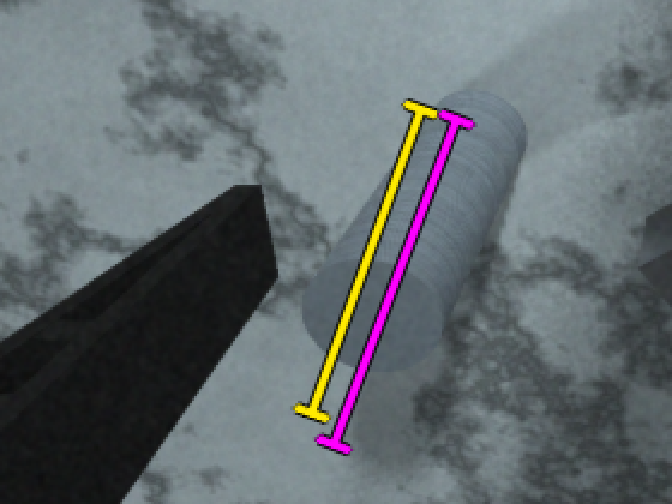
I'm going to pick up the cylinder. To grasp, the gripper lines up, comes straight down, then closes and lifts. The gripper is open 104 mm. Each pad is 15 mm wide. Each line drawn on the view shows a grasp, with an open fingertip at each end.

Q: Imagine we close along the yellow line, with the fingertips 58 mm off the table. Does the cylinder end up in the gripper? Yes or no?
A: Yes
